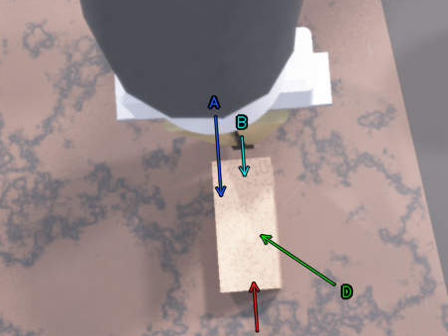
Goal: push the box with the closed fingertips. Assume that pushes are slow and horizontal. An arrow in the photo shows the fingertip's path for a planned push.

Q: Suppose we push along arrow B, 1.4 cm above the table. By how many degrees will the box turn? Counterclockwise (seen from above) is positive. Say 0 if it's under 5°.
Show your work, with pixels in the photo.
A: The push goes from (241, 136) to (244, 175).
In the photo, it goes mostly down.
The center of mass is at (248, 227).
The push's line passes through the center of mass.
Pushing down, through the center of mass, slides it with almost no turn.
Answer: 0
